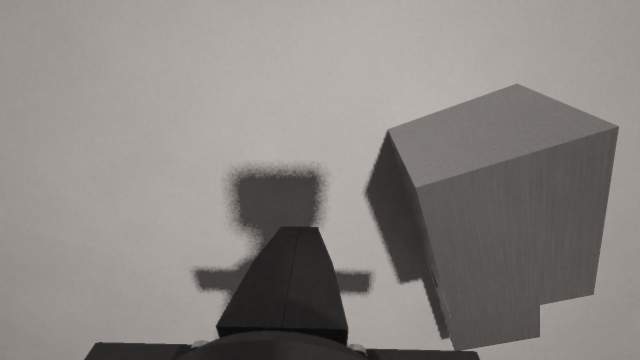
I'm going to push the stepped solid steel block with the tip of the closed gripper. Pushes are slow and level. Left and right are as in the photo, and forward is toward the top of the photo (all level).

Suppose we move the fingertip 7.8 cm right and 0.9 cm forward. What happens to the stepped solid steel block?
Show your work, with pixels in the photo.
The push goes from (300, 238) to (500, 224).
In the photo, it goes mostly right.
The center of mass is at (483, 237). Projected to the push's height, it's at (489, 246).
The push's line passes above the center of mass.
Pushing right, above the center of mass, turns it clockwise.
Answer: It slides, and turns clockwise by about 25° (seen from above).

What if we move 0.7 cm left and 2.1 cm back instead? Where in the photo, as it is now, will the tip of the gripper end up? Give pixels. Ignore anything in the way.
(287, 272)

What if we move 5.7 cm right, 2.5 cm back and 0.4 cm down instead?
(425, 272)

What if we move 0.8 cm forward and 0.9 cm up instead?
(297, 240)
